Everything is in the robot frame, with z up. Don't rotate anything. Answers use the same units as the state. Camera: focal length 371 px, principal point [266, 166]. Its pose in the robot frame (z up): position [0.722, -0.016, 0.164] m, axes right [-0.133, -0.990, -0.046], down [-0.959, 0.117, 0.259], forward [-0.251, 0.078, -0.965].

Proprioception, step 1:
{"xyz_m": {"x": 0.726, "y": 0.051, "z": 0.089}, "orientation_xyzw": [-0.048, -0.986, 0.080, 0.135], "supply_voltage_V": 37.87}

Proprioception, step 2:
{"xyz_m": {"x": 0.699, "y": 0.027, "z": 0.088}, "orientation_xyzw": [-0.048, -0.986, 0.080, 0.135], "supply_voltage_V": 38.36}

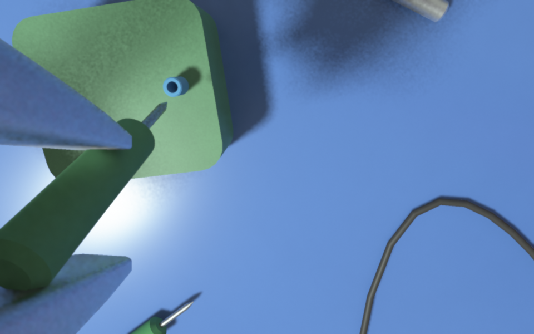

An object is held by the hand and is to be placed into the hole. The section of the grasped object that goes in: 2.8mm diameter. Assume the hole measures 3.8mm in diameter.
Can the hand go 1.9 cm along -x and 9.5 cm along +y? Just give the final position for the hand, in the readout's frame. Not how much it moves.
{"x": 0.680, "y": 0.122, "z": 0.088}
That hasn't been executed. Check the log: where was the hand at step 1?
{"x": 0.726, "y": 0.051, "z": 0.089}
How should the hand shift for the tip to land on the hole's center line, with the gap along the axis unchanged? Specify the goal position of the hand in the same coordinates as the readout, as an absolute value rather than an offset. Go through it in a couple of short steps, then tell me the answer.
Now at {"x": 0.699, "y": 0.027, "z": 0.088}
Move by {"x": 0.004, "y": 0.000, "z": 0.000}
x: 0.699 + 0.004 = 0.703
y: 0.027 + 0.000 = 0.027
z: 0.088 + 0.000 = 0.088
Final answer: {"x": 0.703, "y": 0.027, "z": 0.088}
